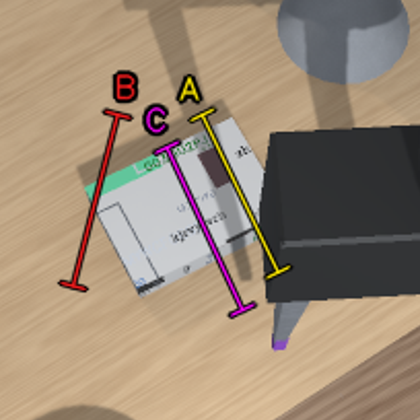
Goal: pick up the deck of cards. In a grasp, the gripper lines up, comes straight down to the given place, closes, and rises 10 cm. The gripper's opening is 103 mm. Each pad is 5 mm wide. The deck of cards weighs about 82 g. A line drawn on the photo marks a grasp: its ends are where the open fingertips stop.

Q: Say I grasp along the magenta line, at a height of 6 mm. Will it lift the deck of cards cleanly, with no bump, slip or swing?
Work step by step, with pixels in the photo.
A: Open fingertips: (167, 147) and (242, 310)
Way in: clear.
The fingers overlap it by 12 mm from their tips.
Width at the pads: 63 mm
Once gripped, the pads press on it head-on.
Weight: about 82 g
Center of mass: (186, 207), 5 mm horizontally from the middle of where it's gripped
The pads can hold that.
Answer: Yes.
